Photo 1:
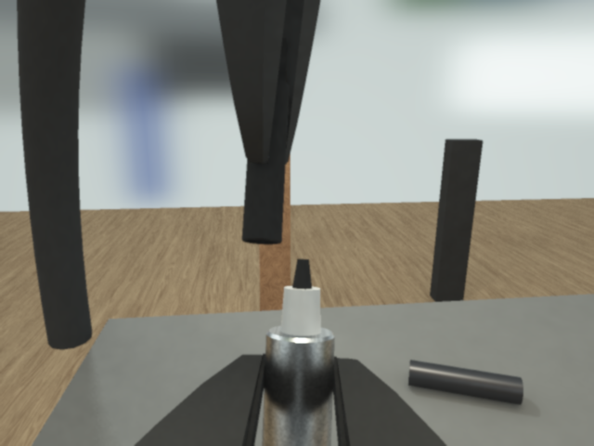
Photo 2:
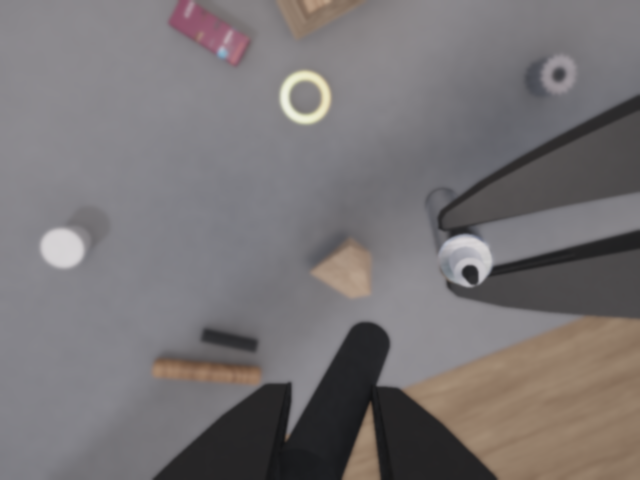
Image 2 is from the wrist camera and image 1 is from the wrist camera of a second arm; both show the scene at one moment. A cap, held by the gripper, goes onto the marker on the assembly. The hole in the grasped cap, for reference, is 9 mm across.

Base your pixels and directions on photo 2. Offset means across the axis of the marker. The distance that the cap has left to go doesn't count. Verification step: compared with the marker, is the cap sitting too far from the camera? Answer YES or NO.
YES

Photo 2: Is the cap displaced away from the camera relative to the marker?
Yes
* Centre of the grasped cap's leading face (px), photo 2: (368, 341)
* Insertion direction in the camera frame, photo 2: [0.17, -0.26, 0.95]
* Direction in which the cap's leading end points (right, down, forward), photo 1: [-0.04, 0.98, -0.18]

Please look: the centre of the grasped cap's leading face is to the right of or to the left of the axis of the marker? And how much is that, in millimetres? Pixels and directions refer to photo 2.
Left, 25.6 mm
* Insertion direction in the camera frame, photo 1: [-0.04, 1.00, -0.03]

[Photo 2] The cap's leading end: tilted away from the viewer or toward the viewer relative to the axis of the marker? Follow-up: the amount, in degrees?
0 degrees
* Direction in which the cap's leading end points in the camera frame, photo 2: [0.32, -0.28, 0.91]
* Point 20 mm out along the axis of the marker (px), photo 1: (306, 164)
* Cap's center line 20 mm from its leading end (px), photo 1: (265, 171)
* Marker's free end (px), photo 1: (303, 259)
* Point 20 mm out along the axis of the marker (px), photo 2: (487, 316)
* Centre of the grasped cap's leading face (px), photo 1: (261, 242)
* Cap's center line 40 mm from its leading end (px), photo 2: (316, 454)
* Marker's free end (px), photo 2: (473, 280)
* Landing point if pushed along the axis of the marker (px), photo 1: (261, 252)

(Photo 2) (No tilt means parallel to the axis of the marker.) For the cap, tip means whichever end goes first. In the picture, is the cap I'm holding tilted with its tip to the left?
No

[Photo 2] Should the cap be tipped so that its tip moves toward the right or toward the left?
Its tip should move toward the left.
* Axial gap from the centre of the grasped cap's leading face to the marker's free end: 2.9 mm
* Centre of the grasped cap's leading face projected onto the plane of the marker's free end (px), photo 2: (369, 335)
